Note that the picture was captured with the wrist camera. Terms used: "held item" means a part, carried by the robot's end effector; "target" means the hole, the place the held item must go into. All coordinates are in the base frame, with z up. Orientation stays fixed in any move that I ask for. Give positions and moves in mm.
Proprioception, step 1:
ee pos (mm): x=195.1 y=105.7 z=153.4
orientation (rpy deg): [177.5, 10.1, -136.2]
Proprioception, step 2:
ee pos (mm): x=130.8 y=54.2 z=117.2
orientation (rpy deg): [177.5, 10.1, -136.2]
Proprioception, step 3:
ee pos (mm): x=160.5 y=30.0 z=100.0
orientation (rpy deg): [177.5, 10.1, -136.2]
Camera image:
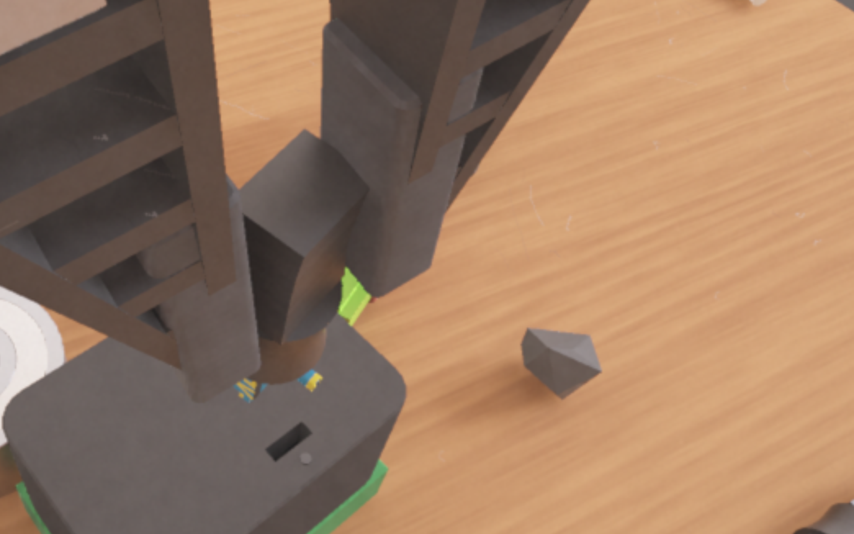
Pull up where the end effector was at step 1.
x=195.1 y=105.7 z=153.4

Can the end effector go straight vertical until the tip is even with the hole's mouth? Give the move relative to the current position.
x=0.0 y=0.0 z=-22.2

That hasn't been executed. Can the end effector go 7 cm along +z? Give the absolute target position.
x=160.5 y=30.0 z=170.0
